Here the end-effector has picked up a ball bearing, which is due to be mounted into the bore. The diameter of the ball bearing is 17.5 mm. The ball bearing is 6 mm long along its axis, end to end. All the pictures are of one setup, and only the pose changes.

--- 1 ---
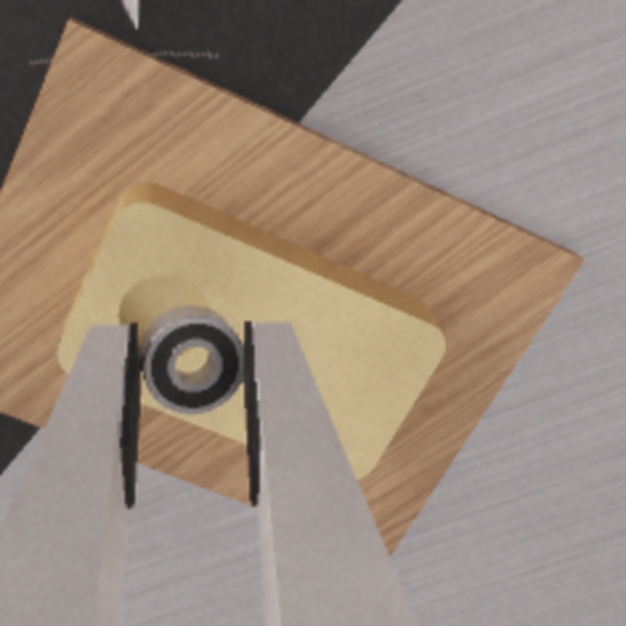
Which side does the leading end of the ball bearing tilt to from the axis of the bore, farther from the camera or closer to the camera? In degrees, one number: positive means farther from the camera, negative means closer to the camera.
9.2

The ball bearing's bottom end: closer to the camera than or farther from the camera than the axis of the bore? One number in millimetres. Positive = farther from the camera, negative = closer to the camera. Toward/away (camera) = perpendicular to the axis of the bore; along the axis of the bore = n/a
-3.5

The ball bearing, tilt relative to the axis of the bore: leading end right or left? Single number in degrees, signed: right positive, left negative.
-9.4

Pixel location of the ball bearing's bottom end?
(189, 354)

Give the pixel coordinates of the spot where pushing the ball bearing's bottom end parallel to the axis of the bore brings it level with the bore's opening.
(190, 302)

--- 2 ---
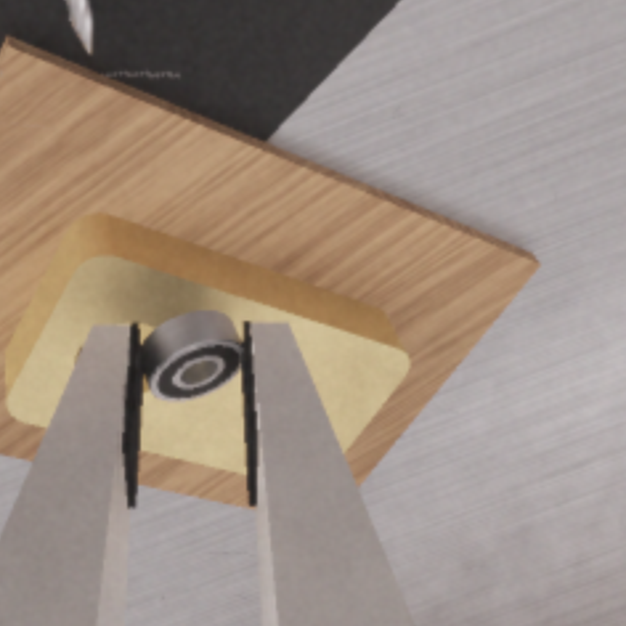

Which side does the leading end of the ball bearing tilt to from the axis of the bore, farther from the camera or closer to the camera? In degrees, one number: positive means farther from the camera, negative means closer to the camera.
-16.7

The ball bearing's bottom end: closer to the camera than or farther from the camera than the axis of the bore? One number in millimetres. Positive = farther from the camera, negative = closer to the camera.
-6.3

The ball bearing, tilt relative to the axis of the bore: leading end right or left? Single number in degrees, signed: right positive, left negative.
-8.4

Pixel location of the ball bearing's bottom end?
(186, 342)

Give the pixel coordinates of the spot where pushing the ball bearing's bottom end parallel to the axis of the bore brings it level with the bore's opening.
(181, 322)
